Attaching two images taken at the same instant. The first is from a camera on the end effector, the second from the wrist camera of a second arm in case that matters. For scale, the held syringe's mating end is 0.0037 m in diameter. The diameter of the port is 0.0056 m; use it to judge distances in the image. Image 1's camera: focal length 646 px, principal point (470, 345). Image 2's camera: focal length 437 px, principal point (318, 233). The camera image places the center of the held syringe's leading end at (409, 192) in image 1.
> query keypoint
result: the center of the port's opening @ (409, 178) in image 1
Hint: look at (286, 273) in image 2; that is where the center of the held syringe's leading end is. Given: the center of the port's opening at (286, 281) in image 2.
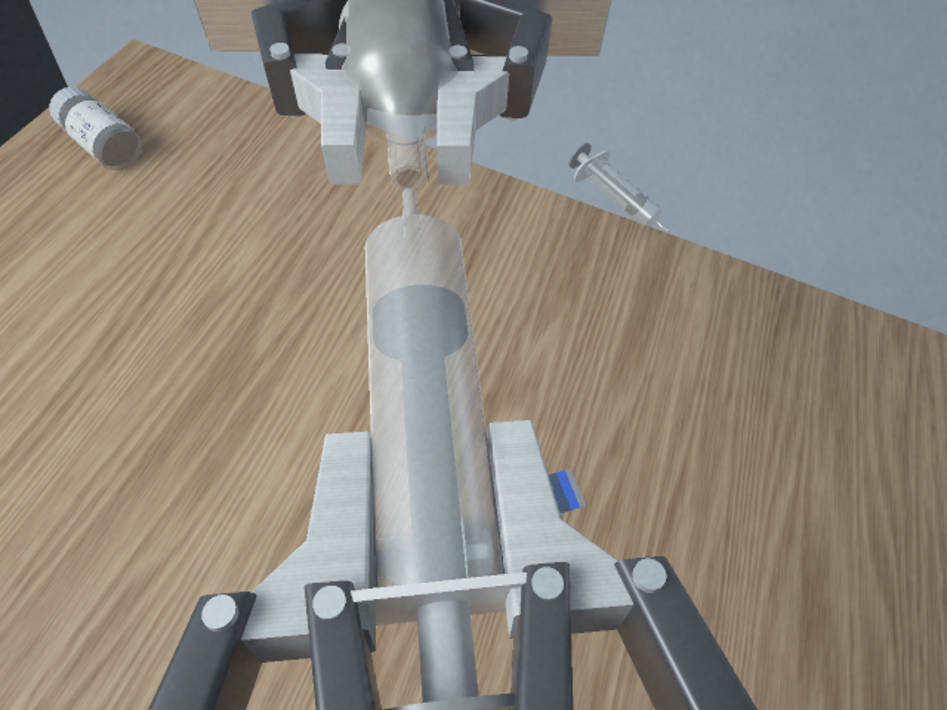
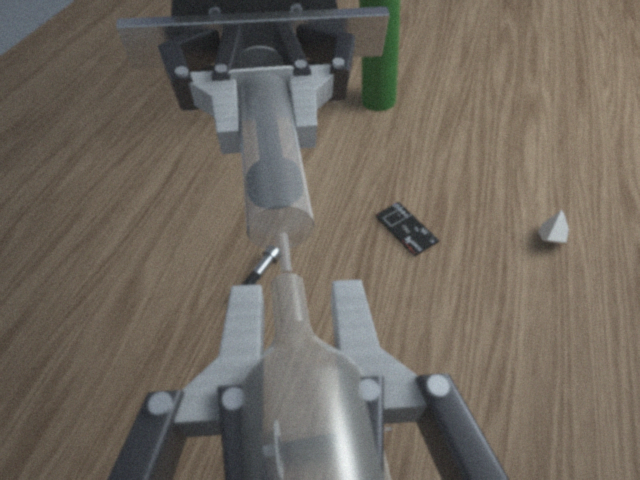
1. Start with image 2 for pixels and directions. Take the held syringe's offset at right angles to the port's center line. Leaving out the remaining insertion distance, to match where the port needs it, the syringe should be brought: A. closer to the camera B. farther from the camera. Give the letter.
A
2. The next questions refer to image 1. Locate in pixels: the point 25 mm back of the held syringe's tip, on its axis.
(416, 280)
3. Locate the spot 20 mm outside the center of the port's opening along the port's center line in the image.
(415, 245)
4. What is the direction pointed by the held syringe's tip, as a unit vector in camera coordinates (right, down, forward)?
[-0.11, -0.85, 0.52]
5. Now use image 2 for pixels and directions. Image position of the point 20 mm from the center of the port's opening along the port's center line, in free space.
(279, 226)
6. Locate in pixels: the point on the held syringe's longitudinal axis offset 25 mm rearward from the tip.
(278, 208)
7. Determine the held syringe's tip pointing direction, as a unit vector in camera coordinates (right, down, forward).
[0.15, 0.77, -0.62]
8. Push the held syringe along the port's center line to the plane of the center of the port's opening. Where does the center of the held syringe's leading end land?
(287, 283)
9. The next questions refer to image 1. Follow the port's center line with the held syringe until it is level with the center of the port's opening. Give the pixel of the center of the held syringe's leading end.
(408, 182)
